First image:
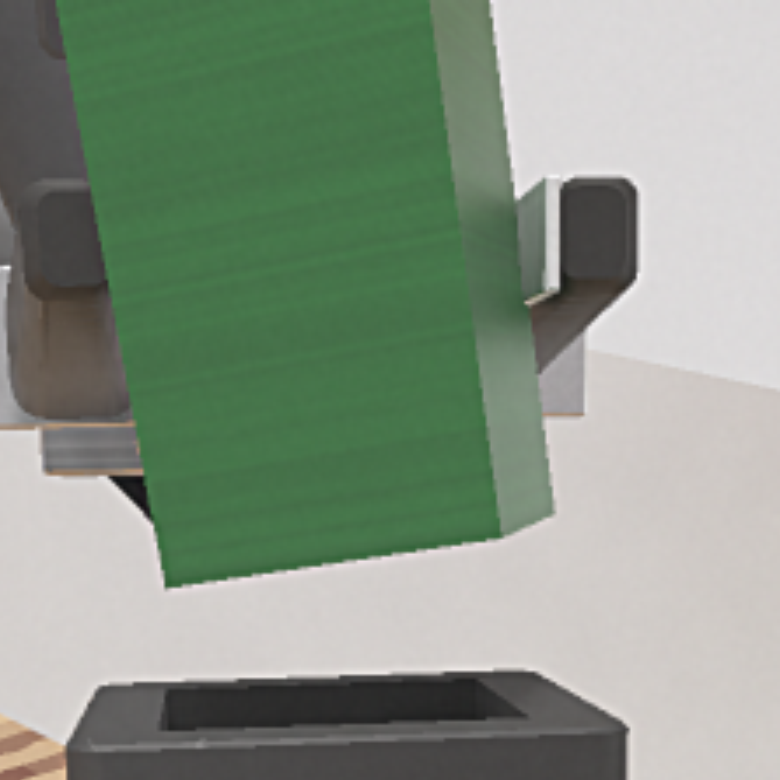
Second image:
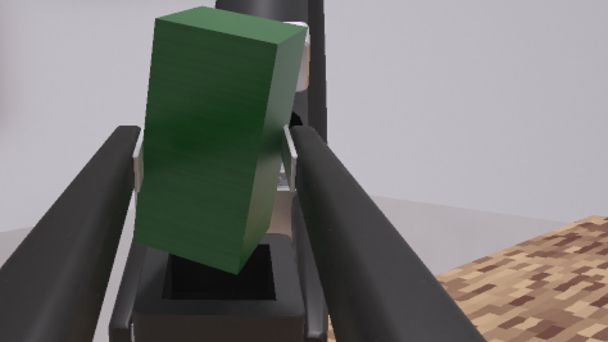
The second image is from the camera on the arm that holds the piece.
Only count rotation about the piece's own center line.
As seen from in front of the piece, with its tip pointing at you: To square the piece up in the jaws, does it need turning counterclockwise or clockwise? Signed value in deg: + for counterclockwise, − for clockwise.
-21
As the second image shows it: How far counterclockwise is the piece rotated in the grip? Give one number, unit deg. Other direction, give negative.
-21
